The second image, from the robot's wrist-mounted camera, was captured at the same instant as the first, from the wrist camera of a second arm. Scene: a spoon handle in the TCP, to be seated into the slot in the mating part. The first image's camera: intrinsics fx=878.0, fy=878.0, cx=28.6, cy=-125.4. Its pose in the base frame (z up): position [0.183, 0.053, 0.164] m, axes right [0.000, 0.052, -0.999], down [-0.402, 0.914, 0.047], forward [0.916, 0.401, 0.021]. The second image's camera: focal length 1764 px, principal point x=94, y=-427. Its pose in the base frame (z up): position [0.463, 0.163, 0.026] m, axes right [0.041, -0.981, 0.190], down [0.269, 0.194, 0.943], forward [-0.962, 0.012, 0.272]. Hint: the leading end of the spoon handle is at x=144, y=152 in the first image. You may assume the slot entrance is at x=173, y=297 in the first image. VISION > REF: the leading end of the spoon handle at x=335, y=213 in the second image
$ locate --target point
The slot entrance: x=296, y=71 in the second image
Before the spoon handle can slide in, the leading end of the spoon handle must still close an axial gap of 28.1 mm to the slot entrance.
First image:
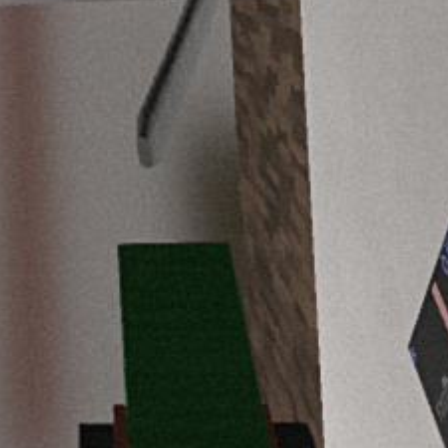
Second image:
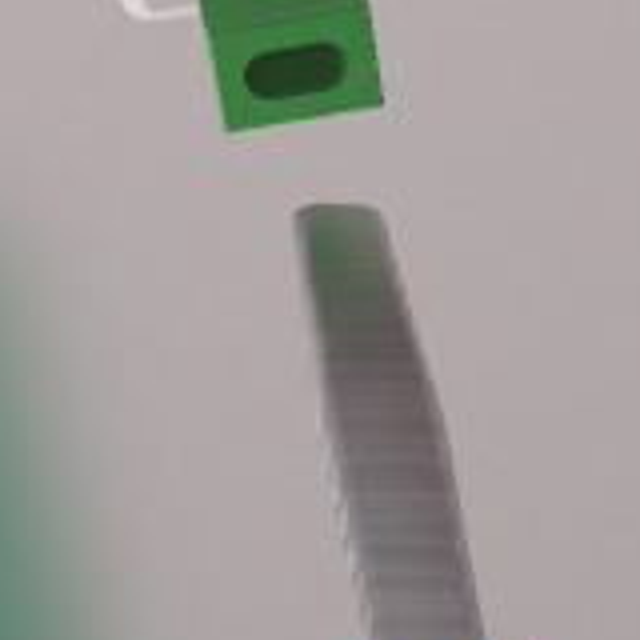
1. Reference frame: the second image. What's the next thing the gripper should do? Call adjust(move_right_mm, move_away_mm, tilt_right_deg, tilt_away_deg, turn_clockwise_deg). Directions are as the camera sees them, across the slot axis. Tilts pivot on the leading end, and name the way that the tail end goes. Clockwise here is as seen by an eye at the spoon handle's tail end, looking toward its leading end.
adjust(0.1, -1.7, 1, 18, -9)
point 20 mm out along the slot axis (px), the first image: x=159, y=188
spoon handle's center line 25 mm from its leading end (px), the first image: x=176, y=70
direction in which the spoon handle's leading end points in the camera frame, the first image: [-0.36, 0.35, -0.87]
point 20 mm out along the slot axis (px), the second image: x=321, y=159
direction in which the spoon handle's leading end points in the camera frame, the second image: [0.08, 0.07, 0.99]
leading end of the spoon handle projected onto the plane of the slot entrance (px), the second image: x=298, y=83
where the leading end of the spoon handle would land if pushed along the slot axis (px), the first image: x=159, y=297
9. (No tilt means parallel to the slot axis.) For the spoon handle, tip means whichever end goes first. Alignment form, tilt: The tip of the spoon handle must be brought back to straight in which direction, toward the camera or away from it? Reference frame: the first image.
The tip must be brought back 4.6° away from the camera.
